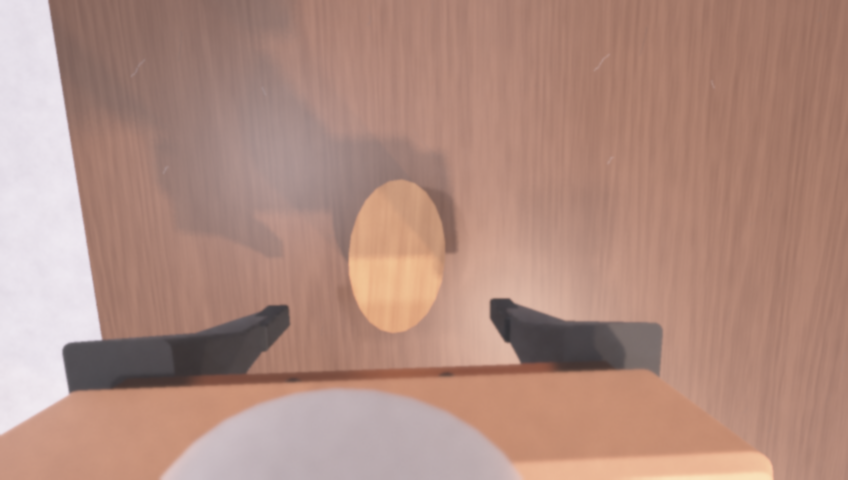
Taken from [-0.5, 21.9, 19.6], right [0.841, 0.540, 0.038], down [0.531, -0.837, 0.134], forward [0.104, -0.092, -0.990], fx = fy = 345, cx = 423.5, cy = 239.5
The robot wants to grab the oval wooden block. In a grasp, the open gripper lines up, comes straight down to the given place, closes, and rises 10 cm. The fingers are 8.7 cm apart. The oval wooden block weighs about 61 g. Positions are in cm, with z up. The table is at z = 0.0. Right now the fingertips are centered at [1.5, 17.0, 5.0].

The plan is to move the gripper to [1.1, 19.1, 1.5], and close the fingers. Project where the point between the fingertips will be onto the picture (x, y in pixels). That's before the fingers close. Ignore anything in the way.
[409, 254]

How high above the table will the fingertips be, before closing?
1.5 cm

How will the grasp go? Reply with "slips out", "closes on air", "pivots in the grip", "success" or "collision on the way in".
success

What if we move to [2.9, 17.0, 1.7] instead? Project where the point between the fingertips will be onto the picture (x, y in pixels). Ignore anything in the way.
[416, 304]

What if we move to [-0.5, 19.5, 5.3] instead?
[380, 241]

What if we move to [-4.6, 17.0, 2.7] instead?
[286, 231]

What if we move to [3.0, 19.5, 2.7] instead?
[444, 271]

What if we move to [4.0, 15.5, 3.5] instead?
[418, 354]

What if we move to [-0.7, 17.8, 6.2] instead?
[350, 279]
